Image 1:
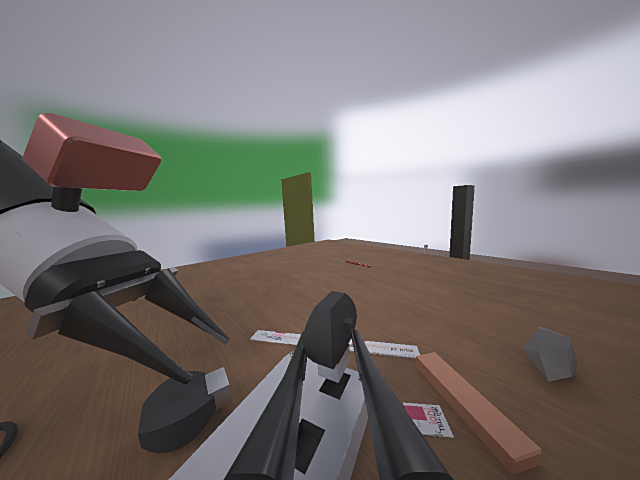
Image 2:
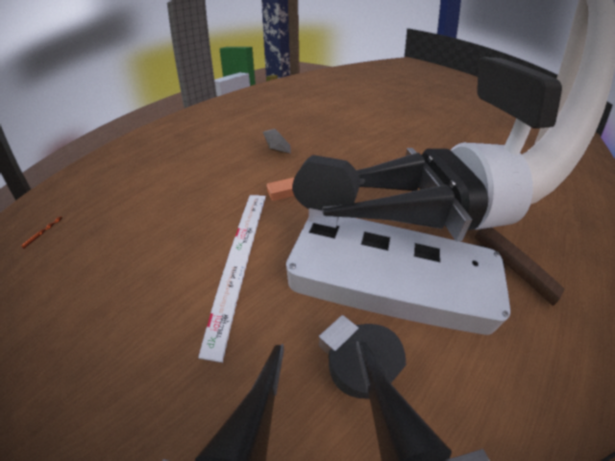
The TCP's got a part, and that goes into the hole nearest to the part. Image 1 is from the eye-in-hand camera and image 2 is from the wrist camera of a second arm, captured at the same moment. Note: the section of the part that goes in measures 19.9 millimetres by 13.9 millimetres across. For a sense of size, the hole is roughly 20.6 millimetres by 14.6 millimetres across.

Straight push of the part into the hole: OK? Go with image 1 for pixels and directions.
Yes. It's lined up and straight, so guide it straight in.

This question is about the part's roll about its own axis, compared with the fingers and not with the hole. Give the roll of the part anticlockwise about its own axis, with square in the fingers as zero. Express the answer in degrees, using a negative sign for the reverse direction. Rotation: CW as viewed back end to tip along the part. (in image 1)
-27
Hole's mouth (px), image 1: (335, 382)
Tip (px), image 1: (334, 368)
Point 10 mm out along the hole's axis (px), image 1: (334, 369)
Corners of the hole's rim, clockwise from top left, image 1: (331, 368), (351, 375), (339, 399), (318, 391)
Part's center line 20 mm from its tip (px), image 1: (333, 340)
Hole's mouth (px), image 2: (324, 229)
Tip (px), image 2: (324, 218)
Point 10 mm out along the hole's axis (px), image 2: (324, 219)
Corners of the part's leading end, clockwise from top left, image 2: (315, 210), (339, 215), (335, 227), (309, 221)
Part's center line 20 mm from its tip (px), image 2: (325, 196)
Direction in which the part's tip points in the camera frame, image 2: [0.00, 0.71, 0.70]
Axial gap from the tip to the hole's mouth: 11 mm
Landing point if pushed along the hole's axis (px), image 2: (324, 229)
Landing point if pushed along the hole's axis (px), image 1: (335, 382)
